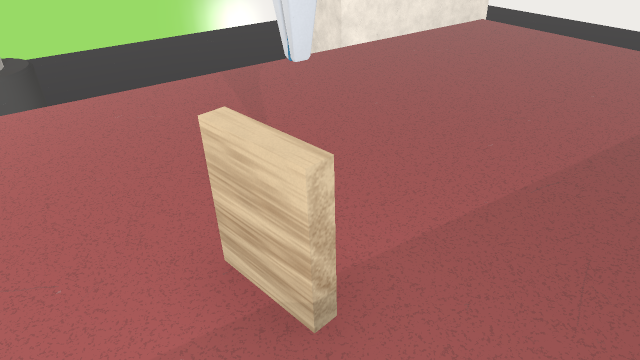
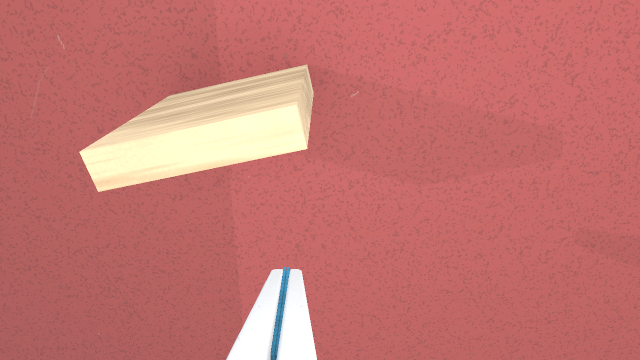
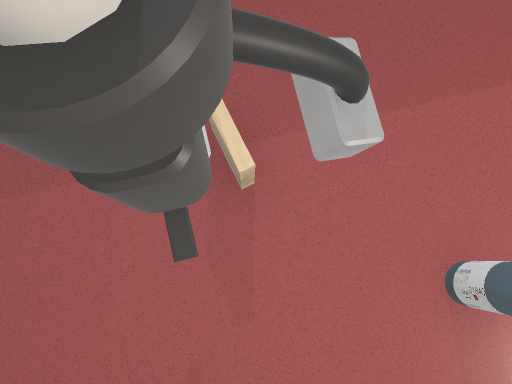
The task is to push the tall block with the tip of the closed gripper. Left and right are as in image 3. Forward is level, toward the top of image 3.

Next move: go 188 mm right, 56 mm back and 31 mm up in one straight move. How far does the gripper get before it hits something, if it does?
All the way
